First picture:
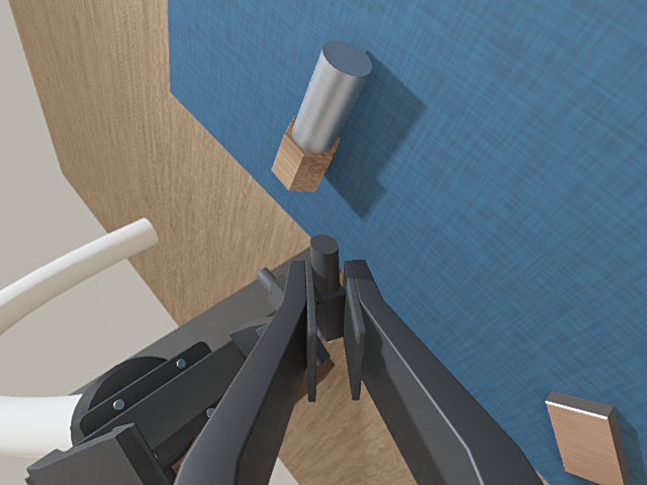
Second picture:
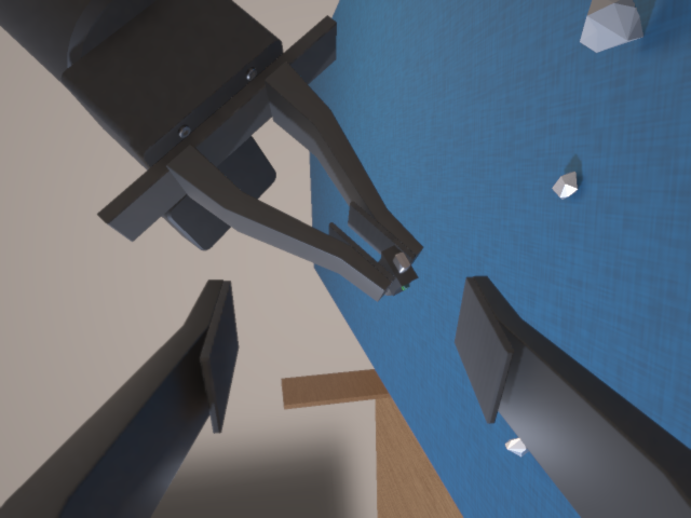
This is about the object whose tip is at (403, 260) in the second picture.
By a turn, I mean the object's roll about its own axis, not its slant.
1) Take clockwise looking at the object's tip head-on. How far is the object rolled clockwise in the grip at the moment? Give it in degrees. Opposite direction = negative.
+19
